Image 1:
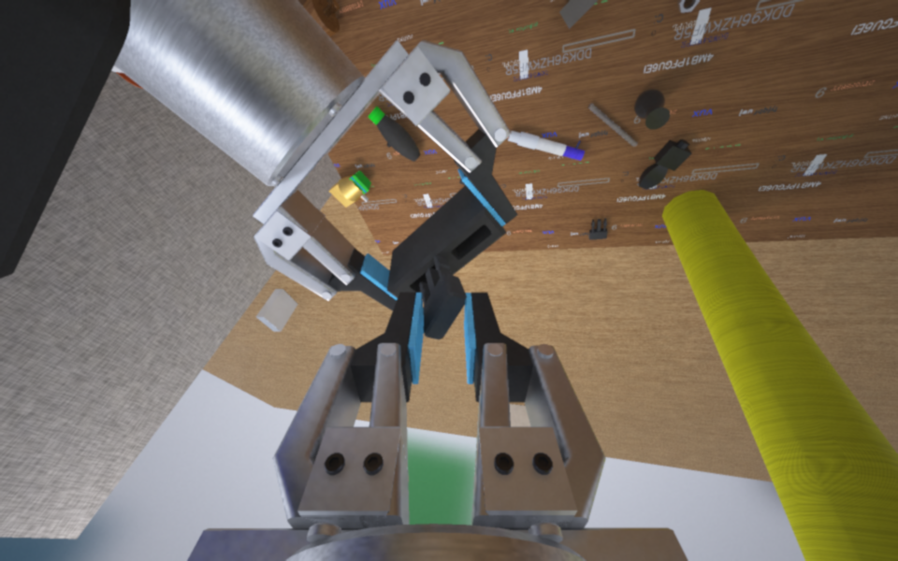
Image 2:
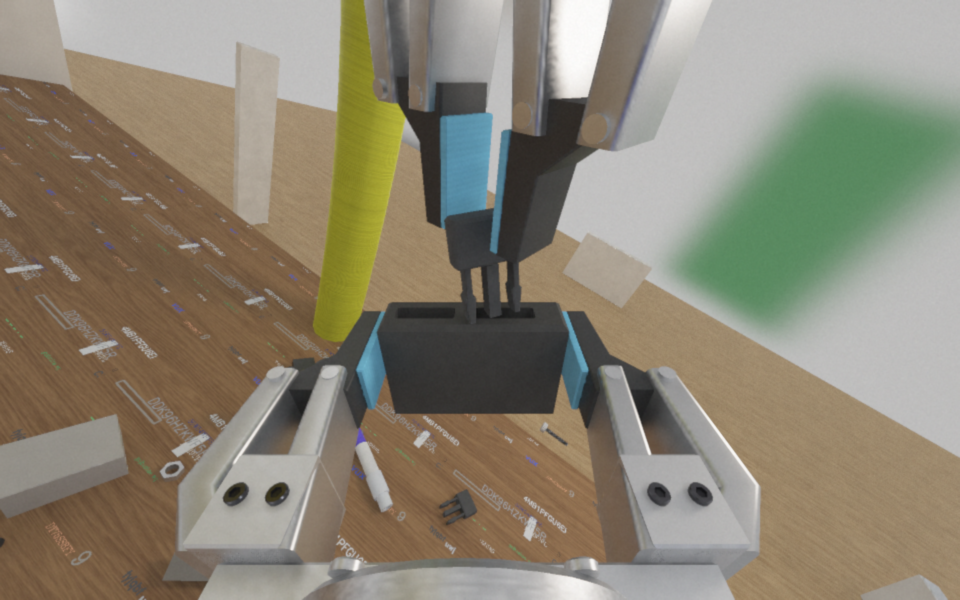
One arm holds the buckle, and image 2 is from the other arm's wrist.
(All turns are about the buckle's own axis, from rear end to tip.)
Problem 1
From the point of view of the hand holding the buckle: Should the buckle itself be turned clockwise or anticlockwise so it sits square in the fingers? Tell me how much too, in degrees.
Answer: 28 degrees anticlockwise
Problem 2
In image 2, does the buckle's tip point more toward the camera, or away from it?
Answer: Away
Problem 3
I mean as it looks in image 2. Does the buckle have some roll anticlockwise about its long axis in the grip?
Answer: No
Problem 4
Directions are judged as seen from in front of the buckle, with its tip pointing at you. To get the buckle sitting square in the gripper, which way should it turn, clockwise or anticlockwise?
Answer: Clockwise
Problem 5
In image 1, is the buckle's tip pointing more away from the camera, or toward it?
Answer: Away
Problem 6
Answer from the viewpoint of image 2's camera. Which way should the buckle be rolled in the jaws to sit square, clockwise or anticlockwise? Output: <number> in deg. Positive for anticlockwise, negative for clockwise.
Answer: +28
